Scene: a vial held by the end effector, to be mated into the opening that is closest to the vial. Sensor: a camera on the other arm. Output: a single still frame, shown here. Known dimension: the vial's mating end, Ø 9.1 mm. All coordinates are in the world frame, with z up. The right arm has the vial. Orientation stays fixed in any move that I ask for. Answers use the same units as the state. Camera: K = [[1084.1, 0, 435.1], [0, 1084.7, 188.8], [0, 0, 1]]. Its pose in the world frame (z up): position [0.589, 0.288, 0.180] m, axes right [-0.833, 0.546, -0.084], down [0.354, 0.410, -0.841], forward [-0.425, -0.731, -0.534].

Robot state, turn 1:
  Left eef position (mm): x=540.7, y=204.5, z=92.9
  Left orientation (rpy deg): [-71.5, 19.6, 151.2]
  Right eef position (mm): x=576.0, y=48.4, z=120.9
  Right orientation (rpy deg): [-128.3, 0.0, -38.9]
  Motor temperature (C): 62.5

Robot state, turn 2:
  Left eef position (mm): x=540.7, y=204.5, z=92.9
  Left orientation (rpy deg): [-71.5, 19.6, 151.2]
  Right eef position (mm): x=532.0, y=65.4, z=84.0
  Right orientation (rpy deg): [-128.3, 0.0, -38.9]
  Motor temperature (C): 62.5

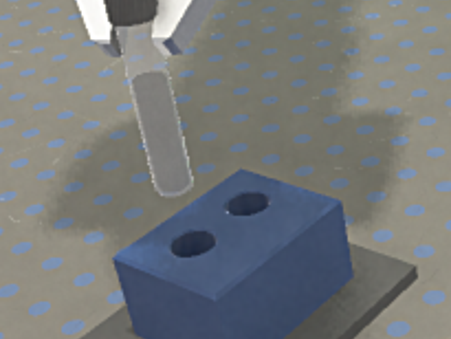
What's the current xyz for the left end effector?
x=540.7, y=204.5, z=92.9

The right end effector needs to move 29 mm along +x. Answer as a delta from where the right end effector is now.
x=29.0, y=0.0, z=0.0

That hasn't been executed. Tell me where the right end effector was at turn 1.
x=576.0, y=48.4, z=120.9
